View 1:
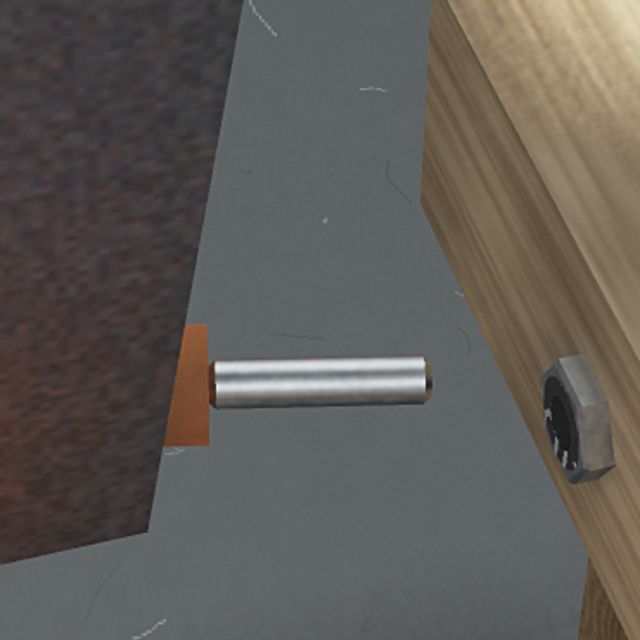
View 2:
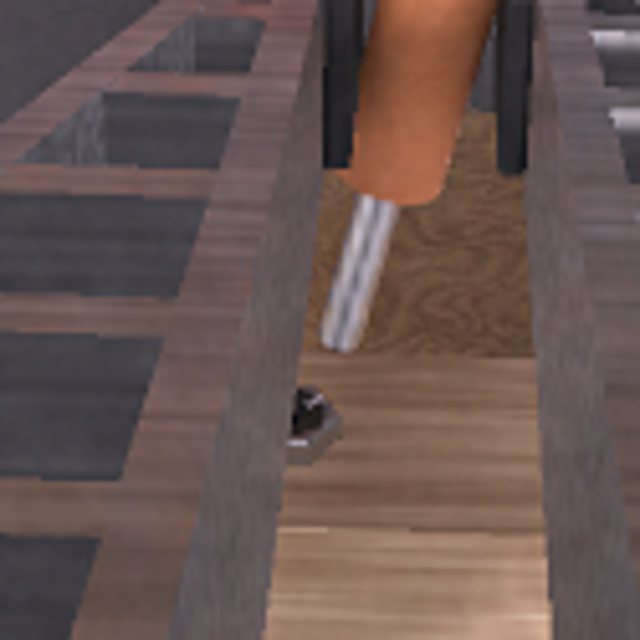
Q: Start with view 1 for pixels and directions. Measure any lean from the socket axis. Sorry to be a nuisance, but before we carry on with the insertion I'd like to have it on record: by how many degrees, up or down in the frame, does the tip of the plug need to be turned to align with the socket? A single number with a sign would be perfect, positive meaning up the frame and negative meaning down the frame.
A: +11°
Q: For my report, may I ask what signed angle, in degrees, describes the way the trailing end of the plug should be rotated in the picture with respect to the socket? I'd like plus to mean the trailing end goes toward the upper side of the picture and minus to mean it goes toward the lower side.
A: -11°
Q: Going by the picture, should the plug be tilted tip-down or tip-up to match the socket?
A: tip-up
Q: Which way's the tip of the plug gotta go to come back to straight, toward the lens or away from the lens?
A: Away
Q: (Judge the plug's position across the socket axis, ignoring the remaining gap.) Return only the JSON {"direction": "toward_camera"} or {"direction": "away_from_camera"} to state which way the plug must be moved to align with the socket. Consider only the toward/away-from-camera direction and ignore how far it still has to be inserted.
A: {"direction": "toward_camera"}
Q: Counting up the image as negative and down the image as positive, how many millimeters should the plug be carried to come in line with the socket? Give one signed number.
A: +5.7 mm
